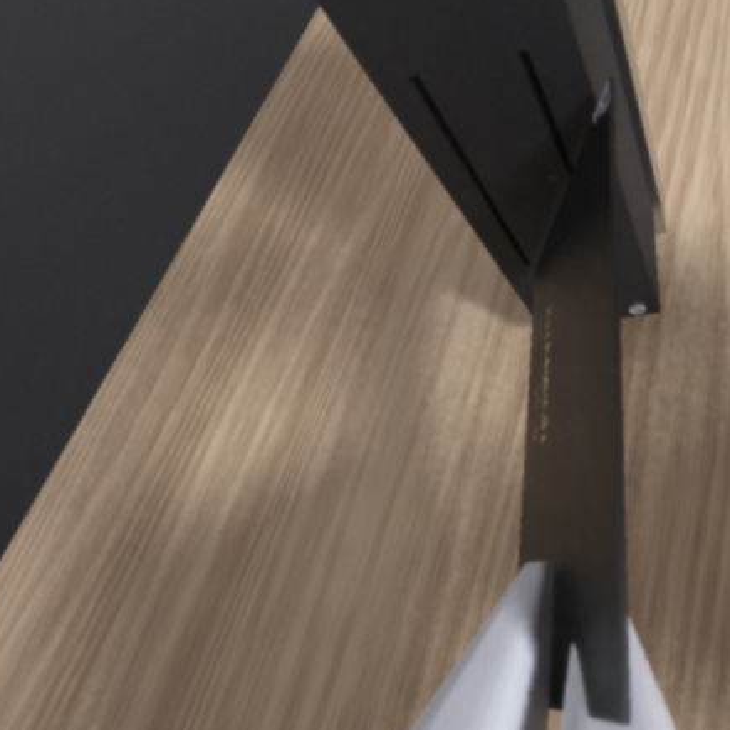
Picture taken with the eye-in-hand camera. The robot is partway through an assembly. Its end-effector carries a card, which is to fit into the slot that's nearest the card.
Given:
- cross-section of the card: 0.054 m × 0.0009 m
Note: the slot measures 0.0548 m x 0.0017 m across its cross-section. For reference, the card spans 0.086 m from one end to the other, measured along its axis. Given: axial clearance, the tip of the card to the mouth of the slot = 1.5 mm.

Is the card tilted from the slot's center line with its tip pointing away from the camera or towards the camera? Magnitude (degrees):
1.4° away
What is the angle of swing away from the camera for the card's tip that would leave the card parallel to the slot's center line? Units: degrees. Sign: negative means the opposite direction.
-1.4
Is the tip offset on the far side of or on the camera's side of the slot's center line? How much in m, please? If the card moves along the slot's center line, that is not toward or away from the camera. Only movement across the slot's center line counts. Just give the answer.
0.003 m to the far side
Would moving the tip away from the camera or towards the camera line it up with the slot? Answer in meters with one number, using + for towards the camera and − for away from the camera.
0.003
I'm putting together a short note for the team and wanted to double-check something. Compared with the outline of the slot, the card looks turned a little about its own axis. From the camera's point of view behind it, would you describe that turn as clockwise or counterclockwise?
Clockwise
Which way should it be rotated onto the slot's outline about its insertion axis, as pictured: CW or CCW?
CCW
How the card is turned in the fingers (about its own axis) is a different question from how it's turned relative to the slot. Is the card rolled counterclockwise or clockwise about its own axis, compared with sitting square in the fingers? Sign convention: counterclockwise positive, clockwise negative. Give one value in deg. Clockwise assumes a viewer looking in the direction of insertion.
-30.3
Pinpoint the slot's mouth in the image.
[571, 173]
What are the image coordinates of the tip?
[567, 190]
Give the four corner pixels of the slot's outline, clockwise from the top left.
[518, 56], [529, 53], [606, 252], [599, 253]
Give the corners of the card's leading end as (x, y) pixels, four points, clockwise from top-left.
[606, 82], [611, 84], [540, 264], [536, 264]
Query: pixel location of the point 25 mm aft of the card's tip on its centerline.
[564, 297]
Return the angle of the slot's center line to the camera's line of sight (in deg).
46.9
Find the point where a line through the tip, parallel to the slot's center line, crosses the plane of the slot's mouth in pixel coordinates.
[567, 184]
